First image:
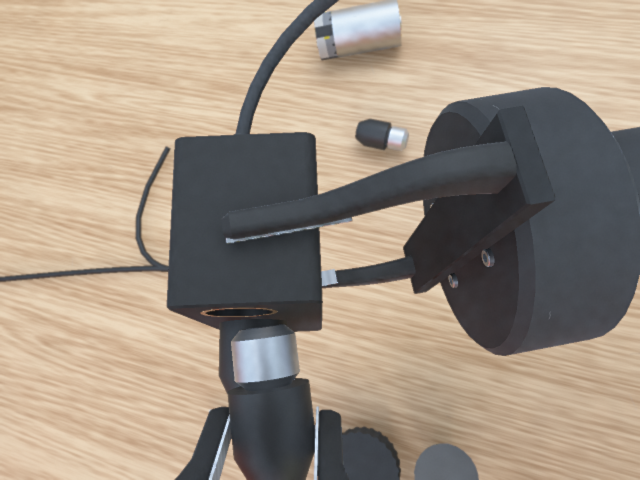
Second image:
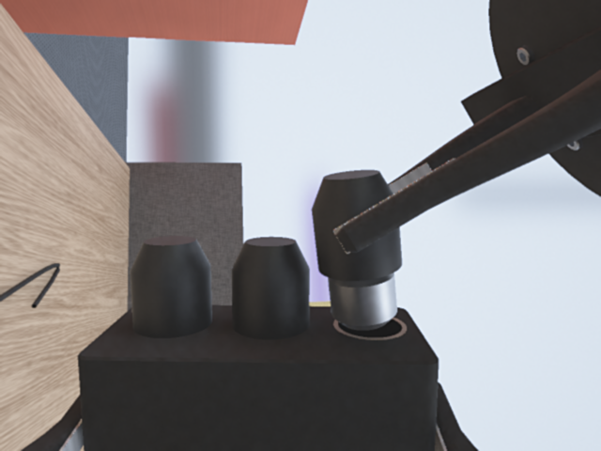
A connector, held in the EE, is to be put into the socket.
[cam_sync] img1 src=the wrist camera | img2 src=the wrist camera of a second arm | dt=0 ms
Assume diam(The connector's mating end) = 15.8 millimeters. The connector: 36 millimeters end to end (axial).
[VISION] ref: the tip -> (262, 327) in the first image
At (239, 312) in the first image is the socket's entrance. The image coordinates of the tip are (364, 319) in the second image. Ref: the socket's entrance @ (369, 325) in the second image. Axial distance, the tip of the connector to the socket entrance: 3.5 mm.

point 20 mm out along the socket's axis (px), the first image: (238, 399)
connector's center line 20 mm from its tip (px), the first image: (271, 411)
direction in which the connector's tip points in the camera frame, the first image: [-0.13, -0.98, 0.16]
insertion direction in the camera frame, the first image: [-0.04, -0.96, 0.28]
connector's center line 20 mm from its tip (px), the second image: (357, 240)
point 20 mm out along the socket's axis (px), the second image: (371, 248)
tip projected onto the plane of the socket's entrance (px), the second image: (364, 333)
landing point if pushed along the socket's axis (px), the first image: (262, 312)
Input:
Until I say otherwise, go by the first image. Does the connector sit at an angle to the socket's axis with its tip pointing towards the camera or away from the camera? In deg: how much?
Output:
6 degrees towards
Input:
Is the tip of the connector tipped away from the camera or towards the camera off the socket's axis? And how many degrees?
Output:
6 degrees towards
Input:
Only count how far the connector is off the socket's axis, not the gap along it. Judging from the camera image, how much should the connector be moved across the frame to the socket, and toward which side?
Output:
5.6 mm toward the left
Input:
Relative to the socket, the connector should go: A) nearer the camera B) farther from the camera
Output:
A
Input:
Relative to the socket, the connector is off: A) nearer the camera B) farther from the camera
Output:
B
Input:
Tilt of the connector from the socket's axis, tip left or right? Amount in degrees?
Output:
6 degrees left
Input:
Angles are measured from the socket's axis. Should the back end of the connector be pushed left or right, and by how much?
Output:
Left, 6°
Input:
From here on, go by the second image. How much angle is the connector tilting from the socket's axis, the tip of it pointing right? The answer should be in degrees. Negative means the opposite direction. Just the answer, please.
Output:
6
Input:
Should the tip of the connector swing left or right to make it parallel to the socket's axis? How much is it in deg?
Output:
6 degrees left
